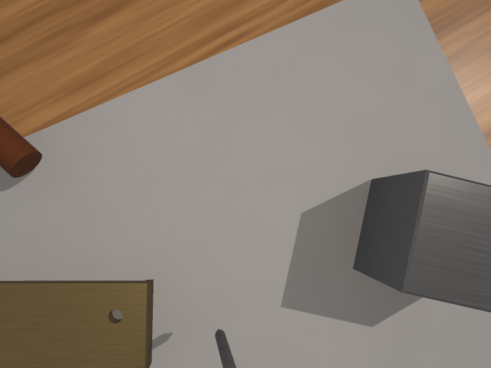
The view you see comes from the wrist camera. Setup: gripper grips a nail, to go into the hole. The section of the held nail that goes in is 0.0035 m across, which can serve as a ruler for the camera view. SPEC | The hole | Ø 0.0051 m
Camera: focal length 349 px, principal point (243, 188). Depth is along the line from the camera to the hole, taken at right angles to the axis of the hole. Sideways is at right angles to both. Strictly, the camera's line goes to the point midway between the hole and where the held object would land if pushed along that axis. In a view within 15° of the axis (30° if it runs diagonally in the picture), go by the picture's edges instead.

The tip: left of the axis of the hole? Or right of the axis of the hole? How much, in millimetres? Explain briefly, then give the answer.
Tip at (218, 329), hole at (115, 316)
Gap along the axis ≈ 2.8 mm
Pushed straight in, it lands at (218, 327)
Its miss has a component of 97.9 px right
Scale that way ≈ 2.7 px/mm
Offset = 97.9 / 2.7 = 36.3 mm
Answer: right, 36.3 mm
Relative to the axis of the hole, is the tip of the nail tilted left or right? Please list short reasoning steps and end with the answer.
Tip at (218, 329)
20 mm back along its center line: (224, 352)
If it were straight, that would be at (217, 352)
The difference has a component of 6.4 px right
At about 3.22 px/mm, that's 6.4 / 3.22 = 2.0 mm
Its tail end leans asin(2.0 / 20) = 6° that way, so its tip points left
Answer: left
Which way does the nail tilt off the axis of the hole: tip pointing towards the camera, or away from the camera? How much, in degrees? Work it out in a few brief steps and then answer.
Tip at (218, 329)
20 mm back along its center line: (224, 352)
If it were straight, that would be at (217, 352)
The difference has a component of 3.4 px towards the camera
At about 3.33 px/mm, that's 3.4 / 3.33 = 1.0 mm
Its tail end leans asin(1.0 / 20) = 3° that way, so its tip points away from the camera
Answer: away, 3°
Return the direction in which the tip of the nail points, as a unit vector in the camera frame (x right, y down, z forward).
[-0.17, 0.05, 0.98]
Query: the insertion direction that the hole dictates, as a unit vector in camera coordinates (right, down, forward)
[-0.06, 0.05, 1.00]
